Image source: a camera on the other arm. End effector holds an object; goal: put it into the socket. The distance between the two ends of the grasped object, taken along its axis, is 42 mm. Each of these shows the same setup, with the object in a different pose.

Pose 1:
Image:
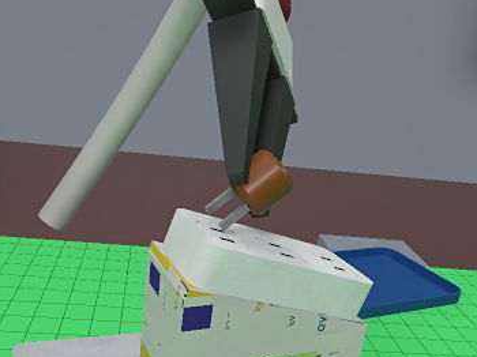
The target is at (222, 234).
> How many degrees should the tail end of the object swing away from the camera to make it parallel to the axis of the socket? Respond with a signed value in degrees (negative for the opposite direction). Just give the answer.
-15
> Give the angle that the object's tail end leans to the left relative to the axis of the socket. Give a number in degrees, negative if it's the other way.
-29
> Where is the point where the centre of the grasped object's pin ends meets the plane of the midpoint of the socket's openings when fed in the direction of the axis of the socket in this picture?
(210, 227)
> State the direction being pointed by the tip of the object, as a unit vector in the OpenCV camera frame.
[-0.79, 0.62, -0.01]

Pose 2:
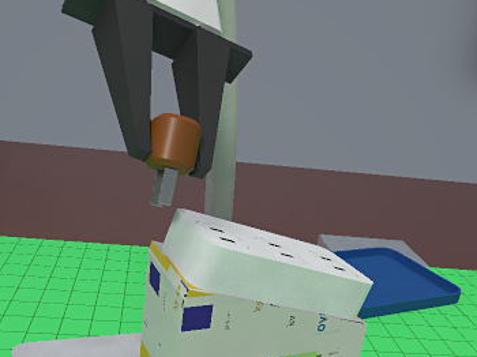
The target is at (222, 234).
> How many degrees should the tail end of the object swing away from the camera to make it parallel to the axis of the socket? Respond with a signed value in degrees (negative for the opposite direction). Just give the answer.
-19
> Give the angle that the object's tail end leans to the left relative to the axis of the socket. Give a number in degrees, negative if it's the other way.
+10
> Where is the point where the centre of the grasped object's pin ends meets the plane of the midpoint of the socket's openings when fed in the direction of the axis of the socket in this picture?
(157, 211)
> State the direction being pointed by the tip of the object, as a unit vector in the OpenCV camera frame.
[-0.20, 0.98, -0.08]

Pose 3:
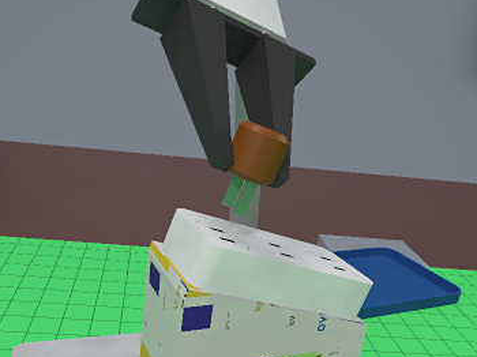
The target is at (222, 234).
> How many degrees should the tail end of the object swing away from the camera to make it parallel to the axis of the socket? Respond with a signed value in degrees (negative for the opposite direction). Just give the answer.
0
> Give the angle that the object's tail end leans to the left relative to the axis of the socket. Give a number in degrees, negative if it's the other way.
0
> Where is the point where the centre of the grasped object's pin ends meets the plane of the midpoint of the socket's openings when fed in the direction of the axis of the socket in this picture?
(222, 234)
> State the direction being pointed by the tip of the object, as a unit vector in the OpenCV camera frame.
[-0.37, 0.90, 0.24]

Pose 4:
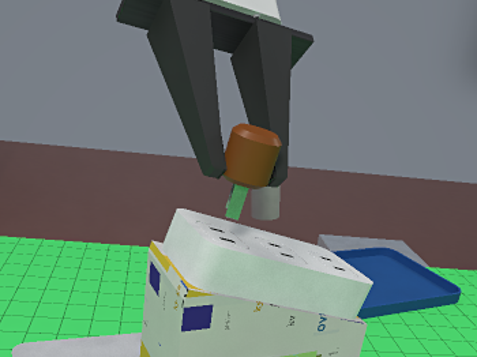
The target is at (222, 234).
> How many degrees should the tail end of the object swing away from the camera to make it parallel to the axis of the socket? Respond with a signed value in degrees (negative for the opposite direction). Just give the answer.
+8
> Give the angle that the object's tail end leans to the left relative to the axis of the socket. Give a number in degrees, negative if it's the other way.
+4
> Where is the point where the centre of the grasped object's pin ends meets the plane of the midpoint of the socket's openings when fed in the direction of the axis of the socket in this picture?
(222, 235)
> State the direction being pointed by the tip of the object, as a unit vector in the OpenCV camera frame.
[-0.28, 0.89, 0.36]

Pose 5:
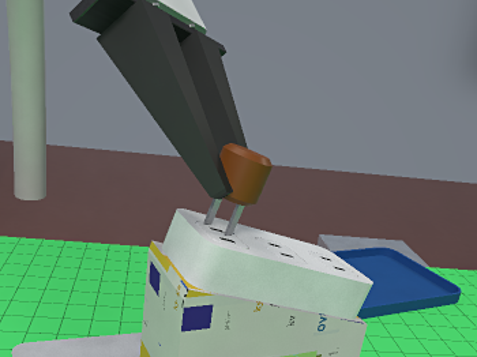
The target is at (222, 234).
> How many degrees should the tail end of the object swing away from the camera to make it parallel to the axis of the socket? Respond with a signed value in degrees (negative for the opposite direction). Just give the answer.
0
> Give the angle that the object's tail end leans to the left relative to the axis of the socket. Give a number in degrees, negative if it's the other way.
0
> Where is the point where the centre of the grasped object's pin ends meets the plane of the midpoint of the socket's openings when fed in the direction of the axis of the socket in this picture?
(217, 230)
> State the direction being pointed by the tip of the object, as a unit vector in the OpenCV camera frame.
[-0.37, 0.90, 0.24]

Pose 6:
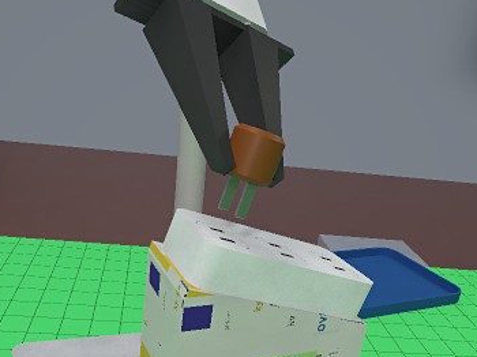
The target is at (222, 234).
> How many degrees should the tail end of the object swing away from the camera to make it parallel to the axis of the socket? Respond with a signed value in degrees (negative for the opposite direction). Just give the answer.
-4
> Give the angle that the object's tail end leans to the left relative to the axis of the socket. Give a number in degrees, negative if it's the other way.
+2
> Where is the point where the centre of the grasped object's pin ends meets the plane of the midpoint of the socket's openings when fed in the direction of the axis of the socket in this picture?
(222, 234)
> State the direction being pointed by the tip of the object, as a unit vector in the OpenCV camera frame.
[-0.34, 0.93, 0.17]

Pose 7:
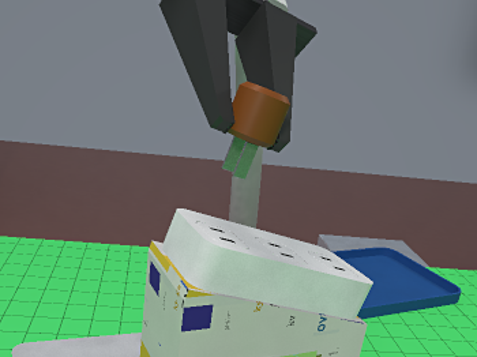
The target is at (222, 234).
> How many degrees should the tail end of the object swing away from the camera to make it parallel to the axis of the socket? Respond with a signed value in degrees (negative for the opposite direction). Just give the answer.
0
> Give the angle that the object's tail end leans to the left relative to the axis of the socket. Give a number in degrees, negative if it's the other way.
0
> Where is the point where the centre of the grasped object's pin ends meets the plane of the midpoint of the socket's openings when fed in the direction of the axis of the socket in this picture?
(209, 229)
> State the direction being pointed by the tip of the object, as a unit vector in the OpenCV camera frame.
[-0.36, 0.90, 0.24]
